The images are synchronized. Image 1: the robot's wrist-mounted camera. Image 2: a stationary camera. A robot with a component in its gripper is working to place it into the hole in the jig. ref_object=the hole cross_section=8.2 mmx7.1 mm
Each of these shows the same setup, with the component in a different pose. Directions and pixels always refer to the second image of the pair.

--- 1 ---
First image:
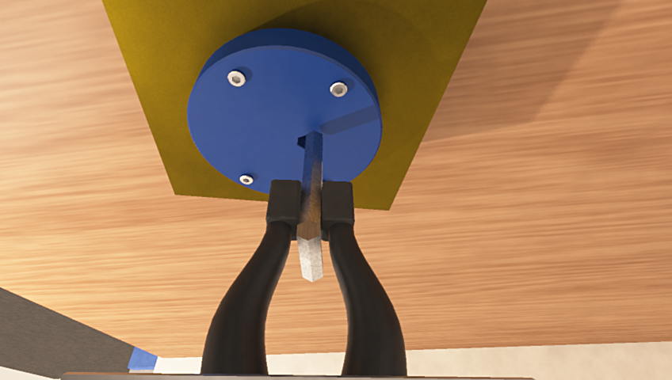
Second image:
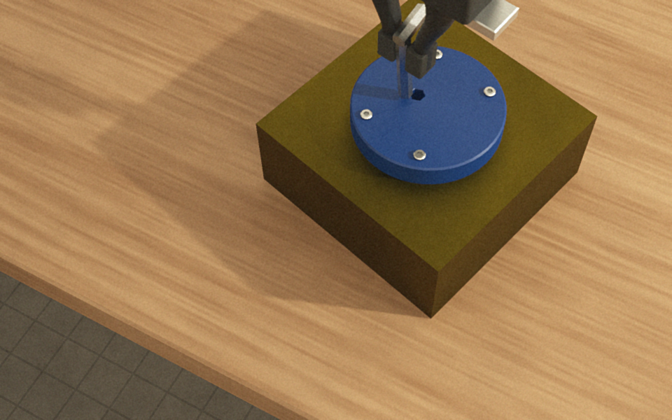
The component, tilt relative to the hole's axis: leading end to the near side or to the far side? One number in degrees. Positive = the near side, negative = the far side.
-6

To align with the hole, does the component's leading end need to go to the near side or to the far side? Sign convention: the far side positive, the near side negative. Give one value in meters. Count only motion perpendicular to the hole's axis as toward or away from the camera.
+0.0027

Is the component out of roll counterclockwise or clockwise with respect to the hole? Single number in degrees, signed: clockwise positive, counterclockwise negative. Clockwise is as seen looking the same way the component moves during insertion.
-9

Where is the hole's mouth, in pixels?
(417, 94)

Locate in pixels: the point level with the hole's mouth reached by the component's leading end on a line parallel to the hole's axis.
(405, 97)

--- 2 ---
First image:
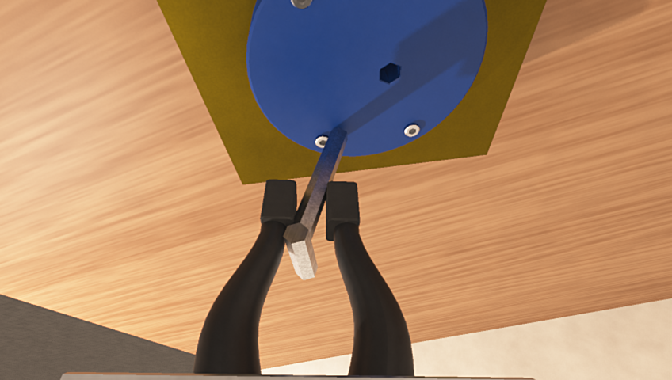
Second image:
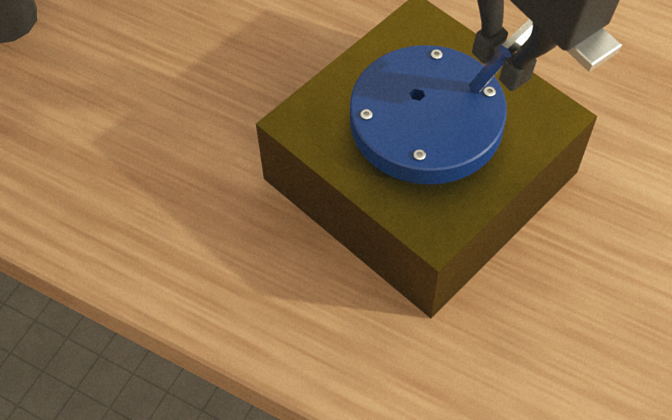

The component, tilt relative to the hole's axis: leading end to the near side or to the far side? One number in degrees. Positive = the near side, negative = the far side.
-14

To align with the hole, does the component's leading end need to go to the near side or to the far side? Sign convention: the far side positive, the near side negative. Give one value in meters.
-0.0082

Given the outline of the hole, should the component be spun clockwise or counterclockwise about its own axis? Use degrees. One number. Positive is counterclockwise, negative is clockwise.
-1

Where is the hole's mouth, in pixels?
(417, 94)

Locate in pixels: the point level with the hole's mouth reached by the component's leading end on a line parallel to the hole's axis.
(475, 88)

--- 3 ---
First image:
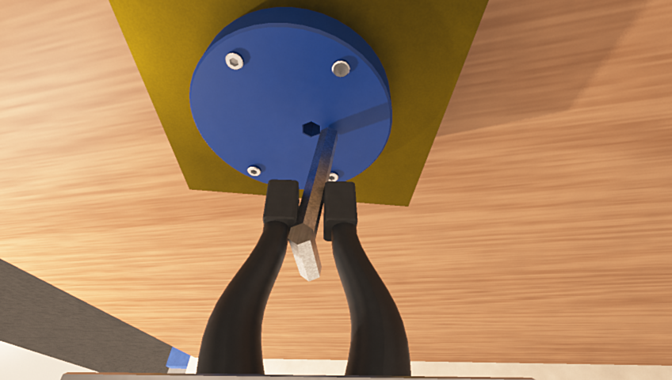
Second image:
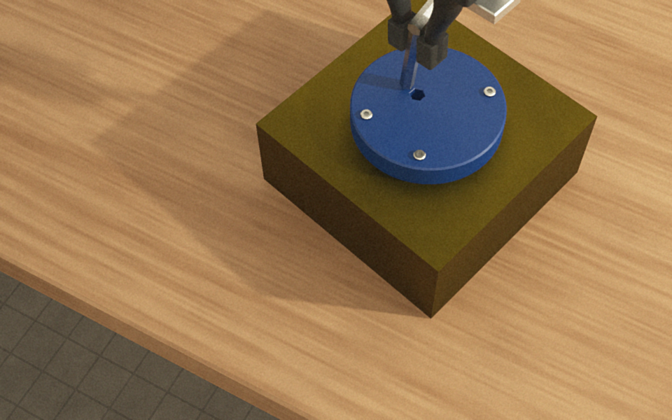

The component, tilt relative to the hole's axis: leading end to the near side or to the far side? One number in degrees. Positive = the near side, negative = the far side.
-5

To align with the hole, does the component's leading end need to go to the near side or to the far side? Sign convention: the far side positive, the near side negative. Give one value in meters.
-0.0045

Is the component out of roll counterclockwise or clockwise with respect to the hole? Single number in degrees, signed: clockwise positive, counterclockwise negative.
-9

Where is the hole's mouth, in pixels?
(417, 94)

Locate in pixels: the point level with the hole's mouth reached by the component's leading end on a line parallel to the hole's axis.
(406, 86)

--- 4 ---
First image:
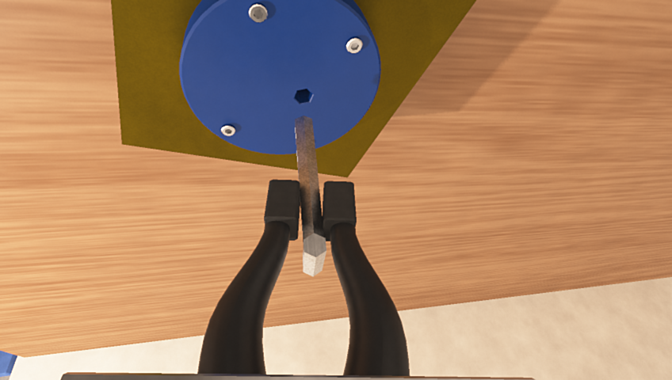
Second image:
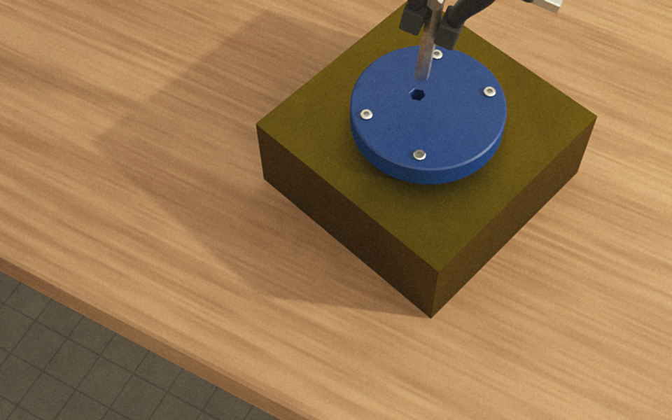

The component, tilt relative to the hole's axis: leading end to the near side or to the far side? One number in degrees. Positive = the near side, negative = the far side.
+5

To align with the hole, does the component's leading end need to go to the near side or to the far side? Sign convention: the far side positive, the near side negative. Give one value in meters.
+0.0032

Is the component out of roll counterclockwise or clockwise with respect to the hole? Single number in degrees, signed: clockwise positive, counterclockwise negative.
-20

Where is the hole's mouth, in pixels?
(417, 94)

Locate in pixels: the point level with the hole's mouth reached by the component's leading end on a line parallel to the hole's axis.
(419, 99)

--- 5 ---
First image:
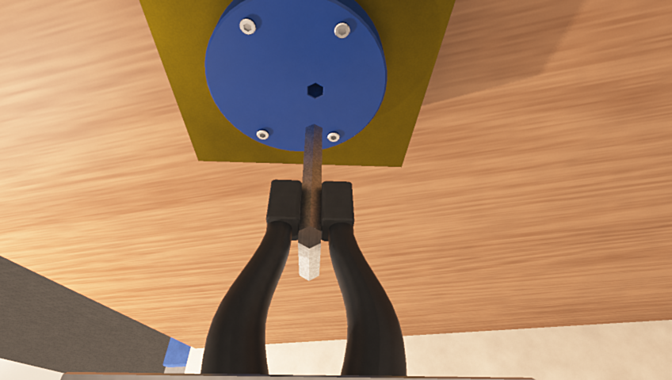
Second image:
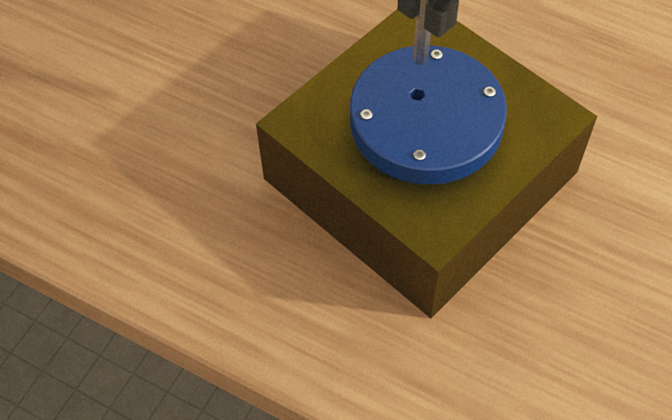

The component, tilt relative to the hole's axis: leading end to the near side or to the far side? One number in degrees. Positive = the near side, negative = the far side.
0

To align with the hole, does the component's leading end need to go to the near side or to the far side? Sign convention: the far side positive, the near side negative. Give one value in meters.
0.0000

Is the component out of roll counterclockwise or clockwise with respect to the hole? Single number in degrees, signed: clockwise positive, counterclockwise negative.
0

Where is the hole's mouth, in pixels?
(417, 94)

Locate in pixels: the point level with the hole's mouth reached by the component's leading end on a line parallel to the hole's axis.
(417, 94)

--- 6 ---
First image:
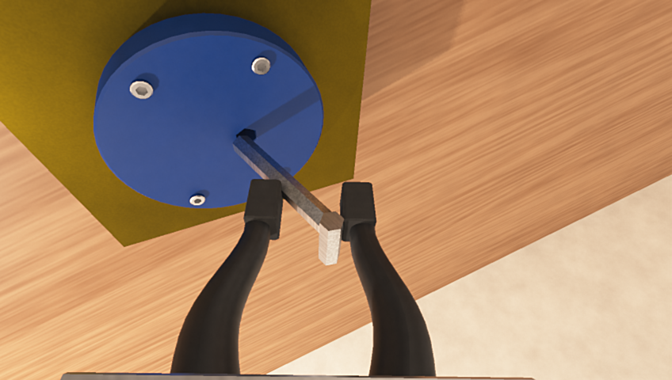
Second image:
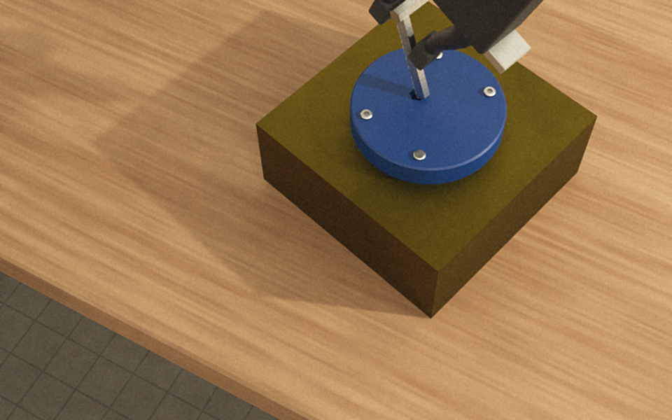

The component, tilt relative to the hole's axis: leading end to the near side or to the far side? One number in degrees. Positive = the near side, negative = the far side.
+14

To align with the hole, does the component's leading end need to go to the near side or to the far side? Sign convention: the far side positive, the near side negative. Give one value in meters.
+0.0012

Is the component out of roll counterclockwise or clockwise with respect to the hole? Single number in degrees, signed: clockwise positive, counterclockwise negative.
+2

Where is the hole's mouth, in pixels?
(417, 94)

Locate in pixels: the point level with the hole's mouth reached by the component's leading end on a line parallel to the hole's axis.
(422, 96)
